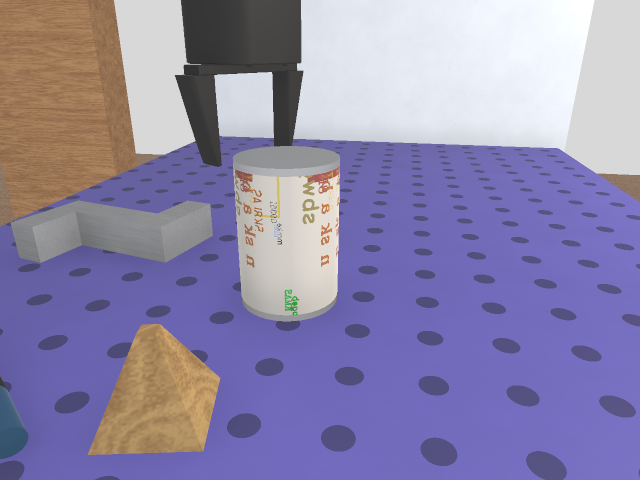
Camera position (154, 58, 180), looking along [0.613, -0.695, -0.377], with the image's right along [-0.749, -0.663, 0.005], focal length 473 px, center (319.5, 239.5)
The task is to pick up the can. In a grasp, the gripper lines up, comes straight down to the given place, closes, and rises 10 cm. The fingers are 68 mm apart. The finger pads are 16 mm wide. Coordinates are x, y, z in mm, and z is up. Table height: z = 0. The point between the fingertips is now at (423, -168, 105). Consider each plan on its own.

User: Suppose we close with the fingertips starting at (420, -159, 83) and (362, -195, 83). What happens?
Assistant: A finger hits the can on the way in.

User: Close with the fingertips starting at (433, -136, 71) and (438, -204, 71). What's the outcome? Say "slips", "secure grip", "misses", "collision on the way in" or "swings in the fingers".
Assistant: misses

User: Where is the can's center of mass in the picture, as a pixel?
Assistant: (288, 230)
